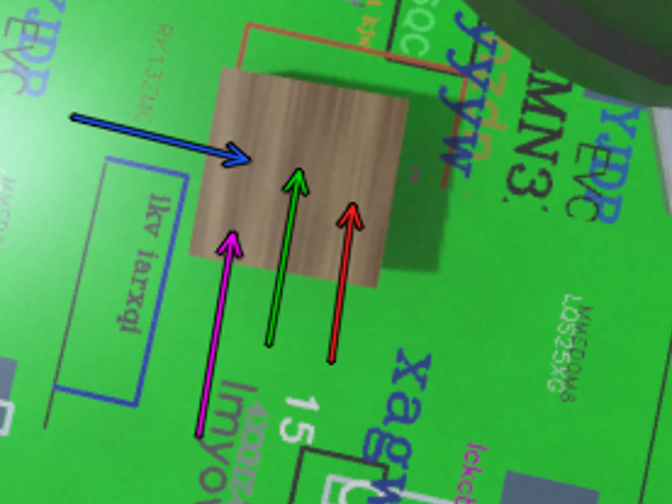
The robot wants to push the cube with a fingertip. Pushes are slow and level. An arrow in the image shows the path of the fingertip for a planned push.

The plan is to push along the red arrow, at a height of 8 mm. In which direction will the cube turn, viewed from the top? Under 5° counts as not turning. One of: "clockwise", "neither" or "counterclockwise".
counterclockwise
